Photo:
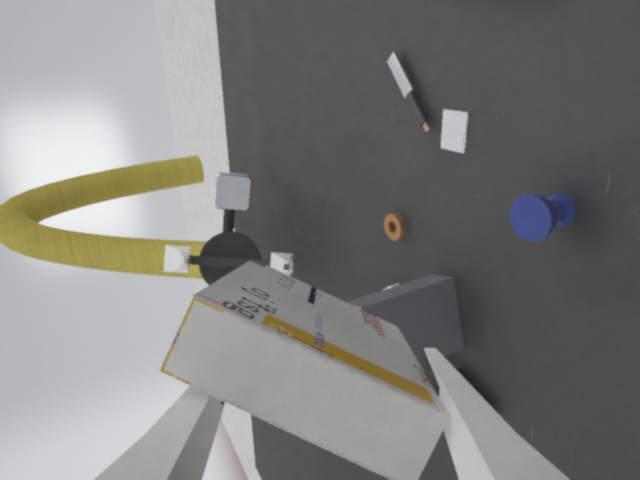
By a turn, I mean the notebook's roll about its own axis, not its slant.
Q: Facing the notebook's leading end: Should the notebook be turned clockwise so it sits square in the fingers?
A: yes
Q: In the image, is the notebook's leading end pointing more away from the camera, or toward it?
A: away
